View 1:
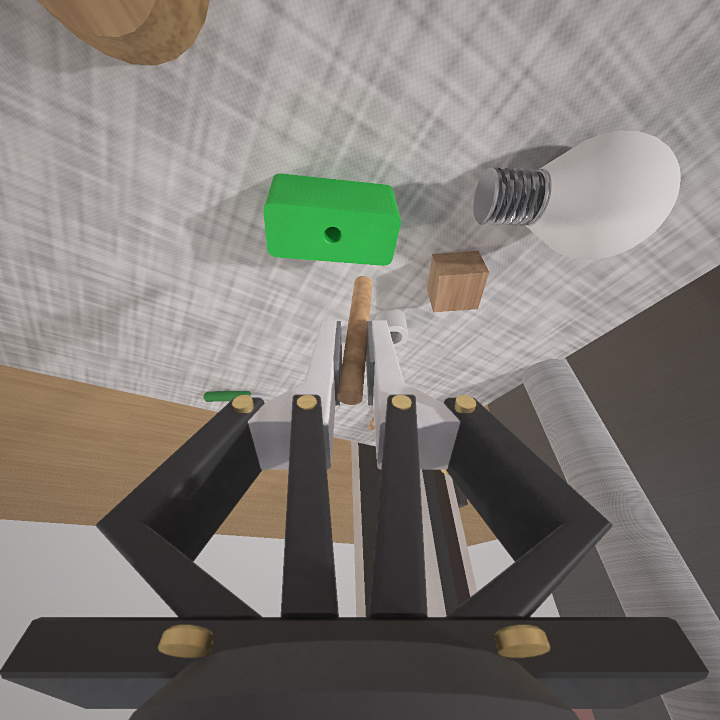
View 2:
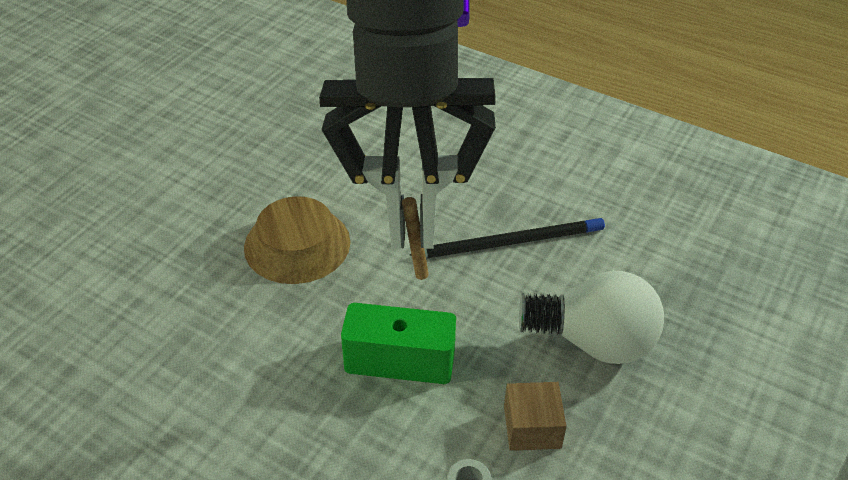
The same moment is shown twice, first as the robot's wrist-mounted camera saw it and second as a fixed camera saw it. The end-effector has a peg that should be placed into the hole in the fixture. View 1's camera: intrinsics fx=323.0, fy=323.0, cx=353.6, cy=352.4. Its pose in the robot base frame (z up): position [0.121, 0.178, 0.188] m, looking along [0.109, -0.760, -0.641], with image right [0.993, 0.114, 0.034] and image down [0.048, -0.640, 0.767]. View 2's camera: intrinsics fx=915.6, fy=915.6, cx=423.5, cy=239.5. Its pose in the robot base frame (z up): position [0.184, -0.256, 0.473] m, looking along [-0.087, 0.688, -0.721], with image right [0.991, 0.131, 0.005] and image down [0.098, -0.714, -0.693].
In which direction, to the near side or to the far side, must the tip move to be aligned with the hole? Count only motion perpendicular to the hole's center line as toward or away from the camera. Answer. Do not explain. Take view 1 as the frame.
far side

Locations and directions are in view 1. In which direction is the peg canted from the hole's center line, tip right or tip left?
right

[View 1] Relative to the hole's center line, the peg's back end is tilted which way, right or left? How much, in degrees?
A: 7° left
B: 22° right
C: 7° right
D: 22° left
A

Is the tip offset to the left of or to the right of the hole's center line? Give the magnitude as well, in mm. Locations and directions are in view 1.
right, 13.6 mm

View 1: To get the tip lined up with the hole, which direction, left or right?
left
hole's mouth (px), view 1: (332, 235)
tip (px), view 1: (363, 283)
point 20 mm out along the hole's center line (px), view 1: (332, 258)
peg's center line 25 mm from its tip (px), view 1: (358, 324)
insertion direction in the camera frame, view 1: [-0.03, -0.77, 0.64]
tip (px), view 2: (422, 274)
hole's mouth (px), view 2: (399, 325)
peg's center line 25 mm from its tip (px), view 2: (416, 244)
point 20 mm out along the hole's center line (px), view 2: (398, 303)
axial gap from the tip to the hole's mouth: 43.2 mm
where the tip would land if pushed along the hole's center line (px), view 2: (421, 321)
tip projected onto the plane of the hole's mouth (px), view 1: (359, 230)
